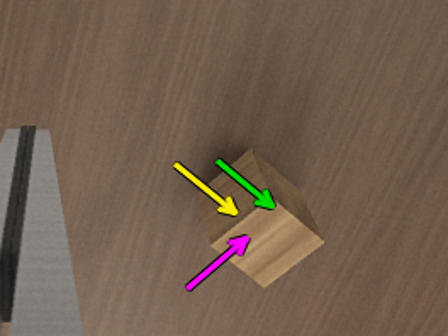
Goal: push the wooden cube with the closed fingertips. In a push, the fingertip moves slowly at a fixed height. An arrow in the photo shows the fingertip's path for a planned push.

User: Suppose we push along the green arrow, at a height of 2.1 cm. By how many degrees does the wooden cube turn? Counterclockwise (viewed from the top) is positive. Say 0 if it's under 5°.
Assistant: -35
